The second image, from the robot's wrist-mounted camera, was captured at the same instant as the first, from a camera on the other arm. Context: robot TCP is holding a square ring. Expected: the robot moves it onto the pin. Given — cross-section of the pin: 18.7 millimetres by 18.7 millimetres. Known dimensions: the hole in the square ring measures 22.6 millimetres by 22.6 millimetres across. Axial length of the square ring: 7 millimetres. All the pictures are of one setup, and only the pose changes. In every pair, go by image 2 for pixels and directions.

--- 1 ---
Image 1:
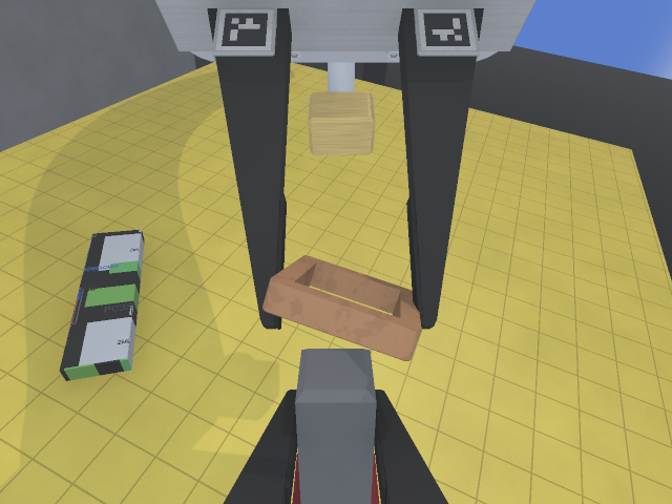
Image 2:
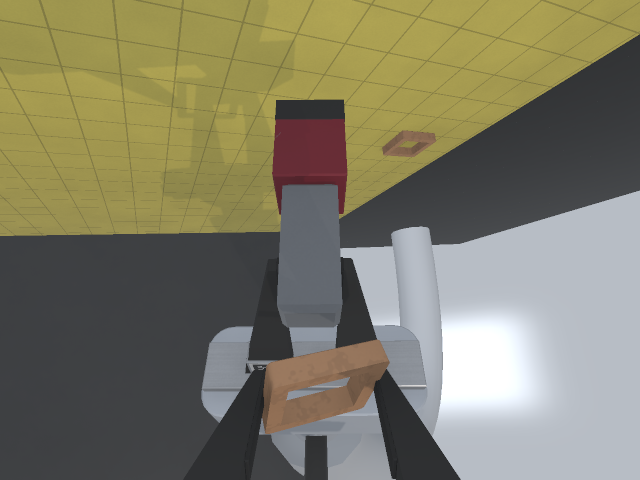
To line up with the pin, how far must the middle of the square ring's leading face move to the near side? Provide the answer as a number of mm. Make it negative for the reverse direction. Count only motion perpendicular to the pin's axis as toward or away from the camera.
0.0

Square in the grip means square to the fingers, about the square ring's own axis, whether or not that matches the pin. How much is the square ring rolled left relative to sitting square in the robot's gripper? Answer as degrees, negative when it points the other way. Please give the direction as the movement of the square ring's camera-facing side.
-10

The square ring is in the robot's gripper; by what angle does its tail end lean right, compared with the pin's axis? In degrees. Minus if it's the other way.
17

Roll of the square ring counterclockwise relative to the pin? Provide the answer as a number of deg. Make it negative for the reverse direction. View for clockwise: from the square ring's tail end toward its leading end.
-12

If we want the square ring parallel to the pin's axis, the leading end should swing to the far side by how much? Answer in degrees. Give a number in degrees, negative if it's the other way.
-14
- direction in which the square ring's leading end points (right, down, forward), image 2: [-0.30, -0.70, 0.65]
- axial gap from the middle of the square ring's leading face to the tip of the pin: 16.3 mm

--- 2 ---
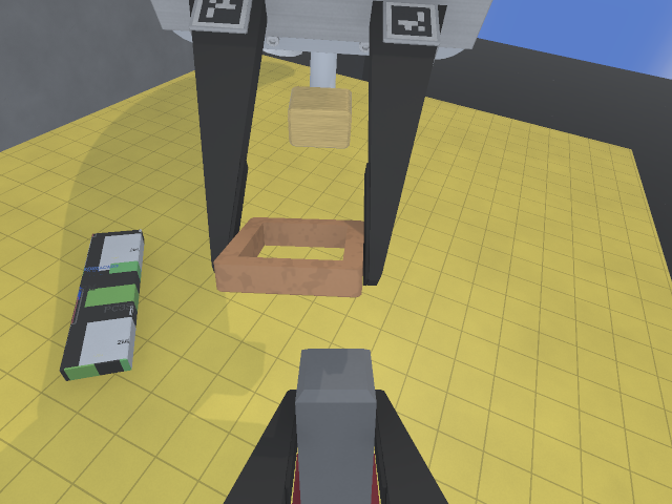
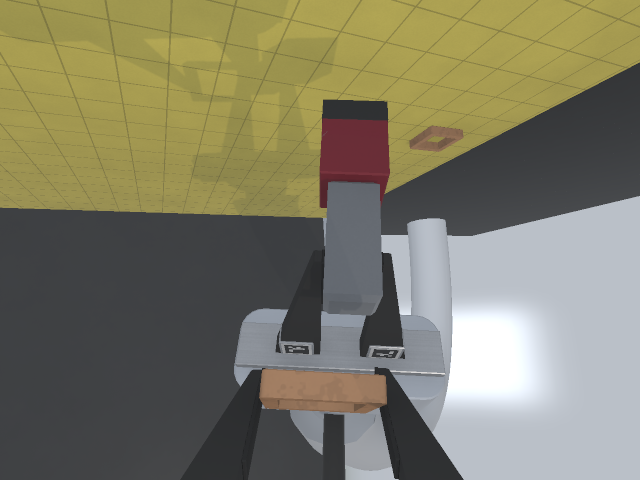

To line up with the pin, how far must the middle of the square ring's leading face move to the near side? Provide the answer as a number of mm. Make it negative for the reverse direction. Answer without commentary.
-9.7

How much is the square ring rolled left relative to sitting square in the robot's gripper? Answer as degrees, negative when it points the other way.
-4

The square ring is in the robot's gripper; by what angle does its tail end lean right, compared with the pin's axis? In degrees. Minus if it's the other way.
1

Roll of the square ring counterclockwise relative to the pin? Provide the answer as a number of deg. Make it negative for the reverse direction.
-4

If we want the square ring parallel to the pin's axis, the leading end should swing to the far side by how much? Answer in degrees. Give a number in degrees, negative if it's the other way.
-2
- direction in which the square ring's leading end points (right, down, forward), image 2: [0.04, -0.87, 0.48]
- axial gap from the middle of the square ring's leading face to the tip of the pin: 24.1 mm

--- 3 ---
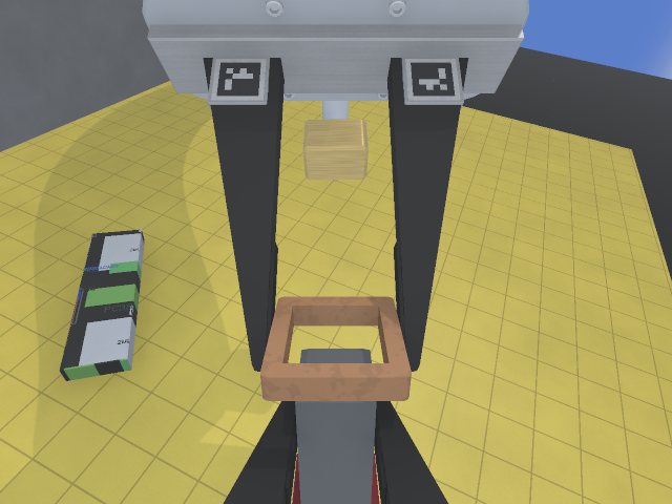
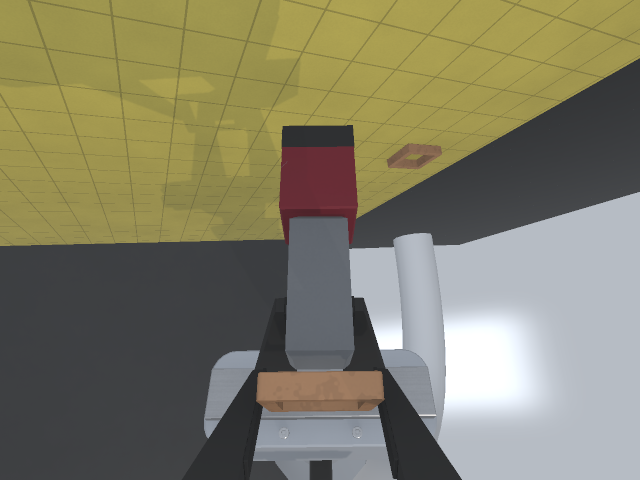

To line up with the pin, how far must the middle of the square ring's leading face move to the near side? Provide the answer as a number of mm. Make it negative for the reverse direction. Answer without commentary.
0.0

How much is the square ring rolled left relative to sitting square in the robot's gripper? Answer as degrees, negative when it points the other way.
0

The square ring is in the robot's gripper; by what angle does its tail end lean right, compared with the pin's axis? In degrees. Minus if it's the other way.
0

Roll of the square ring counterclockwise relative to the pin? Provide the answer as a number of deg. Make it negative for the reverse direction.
0

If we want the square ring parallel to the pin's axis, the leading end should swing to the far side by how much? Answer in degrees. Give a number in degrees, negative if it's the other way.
0
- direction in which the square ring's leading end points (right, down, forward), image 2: [-0.01, -0.87, 0.49]
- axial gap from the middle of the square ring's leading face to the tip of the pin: 4.5 mm

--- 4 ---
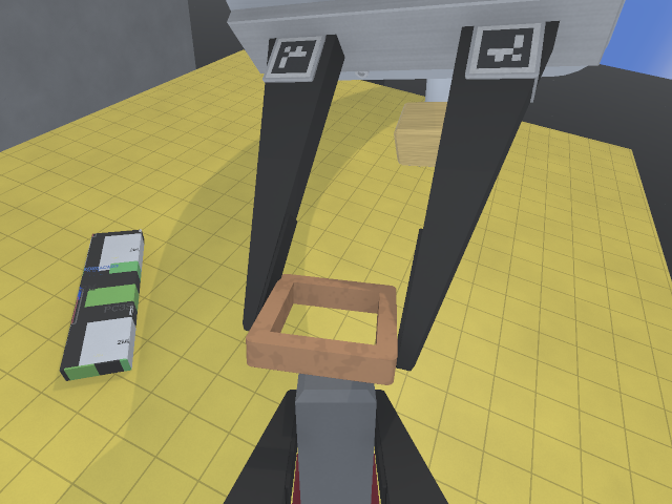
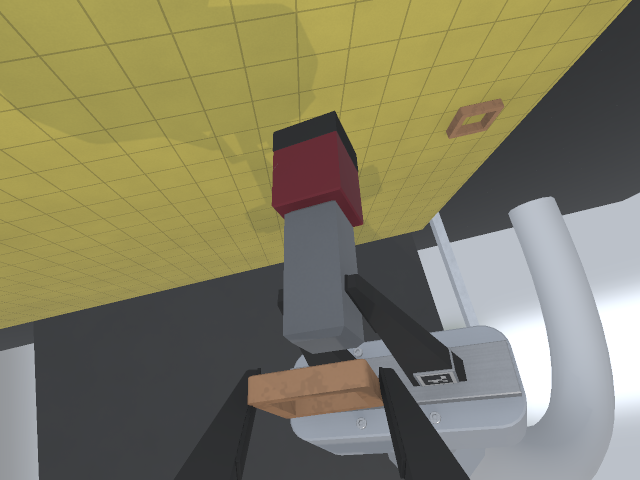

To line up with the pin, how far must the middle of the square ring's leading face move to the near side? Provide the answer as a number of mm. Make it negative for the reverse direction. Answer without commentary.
-0.3

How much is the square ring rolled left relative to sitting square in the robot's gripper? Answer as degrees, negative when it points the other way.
15

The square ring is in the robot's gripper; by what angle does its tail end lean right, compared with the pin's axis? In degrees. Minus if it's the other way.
3

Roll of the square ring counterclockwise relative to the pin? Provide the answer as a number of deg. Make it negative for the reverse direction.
-7

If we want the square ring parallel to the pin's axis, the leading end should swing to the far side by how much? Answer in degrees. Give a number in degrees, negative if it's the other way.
-2
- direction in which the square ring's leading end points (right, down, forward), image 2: [-0.08, -0.83, 0.55]
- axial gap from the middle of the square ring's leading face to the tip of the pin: 9.7 mm

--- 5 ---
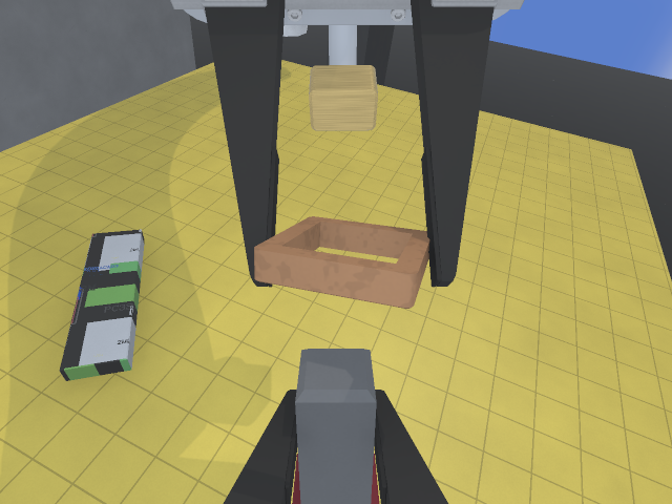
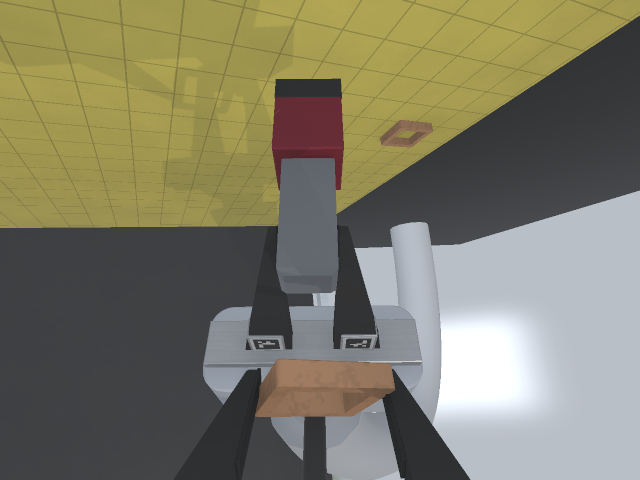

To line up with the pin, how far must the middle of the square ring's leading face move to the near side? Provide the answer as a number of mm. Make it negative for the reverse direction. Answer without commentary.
0.6

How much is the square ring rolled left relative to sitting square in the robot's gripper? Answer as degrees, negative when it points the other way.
-18

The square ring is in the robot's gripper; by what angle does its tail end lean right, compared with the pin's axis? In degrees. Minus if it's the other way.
3

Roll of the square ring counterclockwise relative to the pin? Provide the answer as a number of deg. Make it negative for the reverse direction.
-18

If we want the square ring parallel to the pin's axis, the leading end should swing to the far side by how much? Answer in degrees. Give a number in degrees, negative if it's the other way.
-7
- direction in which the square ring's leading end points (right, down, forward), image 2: [-0.07, -0.80, 0.59]
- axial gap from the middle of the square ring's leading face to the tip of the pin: 28.2 mm

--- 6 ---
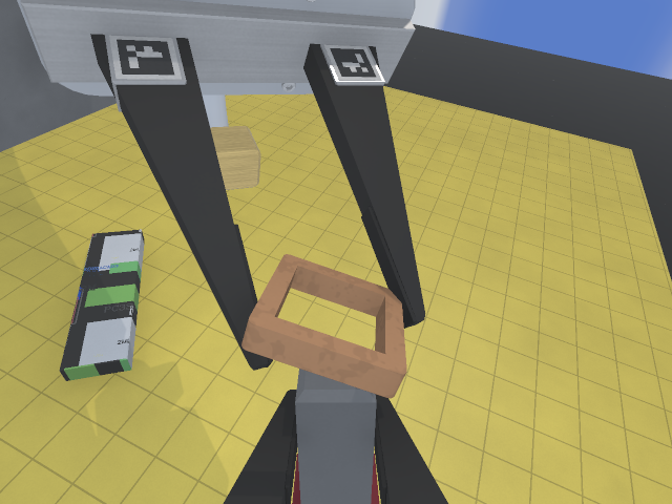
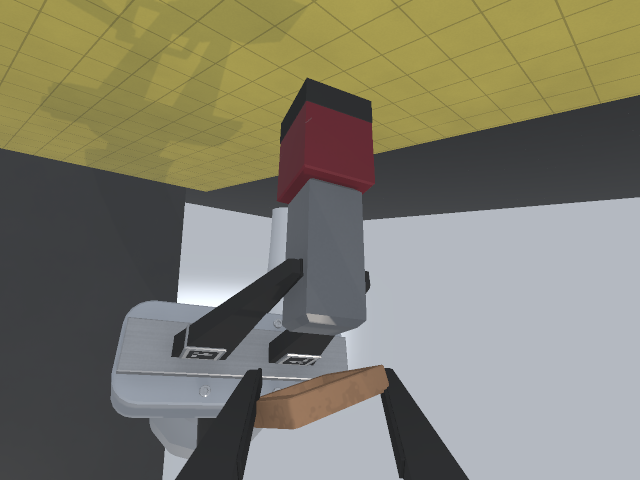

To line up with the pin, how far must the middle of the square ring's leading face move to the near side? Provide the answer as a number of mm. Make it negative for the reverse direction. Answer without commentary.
2.9

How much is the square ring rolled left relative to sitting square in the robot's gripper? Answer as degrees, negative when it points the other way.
-33

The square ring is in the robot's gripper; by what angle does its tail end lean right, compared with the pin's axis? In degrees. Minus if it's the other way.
16

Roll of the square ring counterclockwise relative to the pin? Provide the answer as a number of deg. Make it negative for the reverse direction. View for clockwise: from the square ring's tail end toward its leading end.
-7

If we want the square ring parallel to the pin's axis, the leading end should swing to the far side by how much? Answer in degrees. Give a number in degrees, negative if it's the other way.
8
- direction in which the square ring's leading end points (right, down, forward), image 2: [-0.26, -0.93, 0.26]
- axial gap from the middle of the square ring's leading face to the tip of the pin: 14.7 mm
